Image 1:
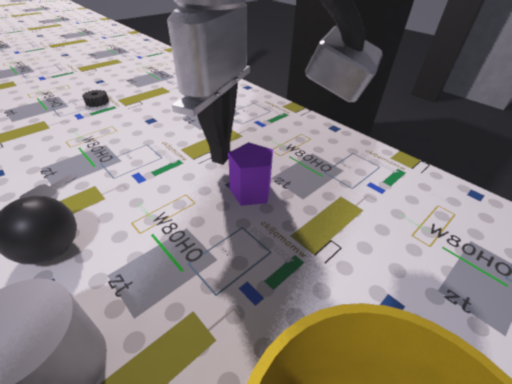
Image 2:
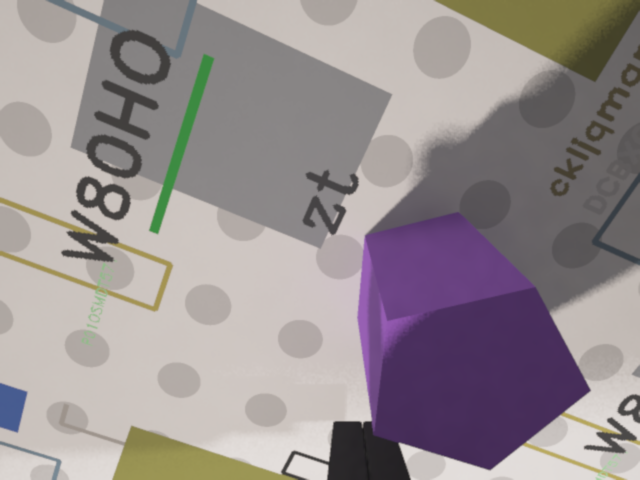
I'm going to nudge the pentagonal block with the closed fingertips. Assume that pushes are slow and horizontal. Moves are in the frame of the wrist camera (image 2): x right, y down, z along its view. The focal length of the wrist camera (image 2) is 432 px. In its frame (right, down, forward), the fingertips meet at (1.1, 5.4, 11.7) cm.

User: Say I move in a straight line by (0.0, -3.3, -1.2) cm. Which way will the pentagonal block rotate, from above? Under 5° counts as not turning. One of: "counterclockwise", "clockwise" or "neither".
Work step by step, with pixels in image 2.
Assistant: The push goes from (361, 440) to (367, 327).
In image 2, it goes mostly up.
The center of mass is at (443, 322). Projected to the push's height, it's at (436, 308).
The push's line passes left of the center of mass.
Pushing up, left of the center of mass, turns it clockwise.
Answer: clockwise
